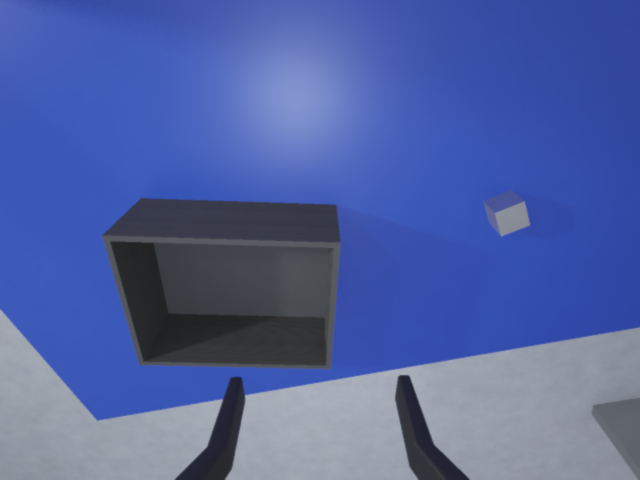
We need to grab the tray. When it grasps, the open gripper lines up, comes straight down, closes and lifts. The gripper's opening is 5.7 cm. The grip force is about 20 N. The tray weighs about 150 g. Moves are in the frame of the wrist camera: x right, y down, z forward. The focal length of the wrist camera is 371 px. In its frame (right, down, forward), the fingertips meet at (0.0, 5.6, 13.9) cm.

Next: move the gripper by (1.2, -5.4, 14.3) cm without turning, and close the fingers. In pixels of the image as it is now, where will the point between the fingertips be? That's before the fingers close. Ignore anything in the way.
(336, 241)

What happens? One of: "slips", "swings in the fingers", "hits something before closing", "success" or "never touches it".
success
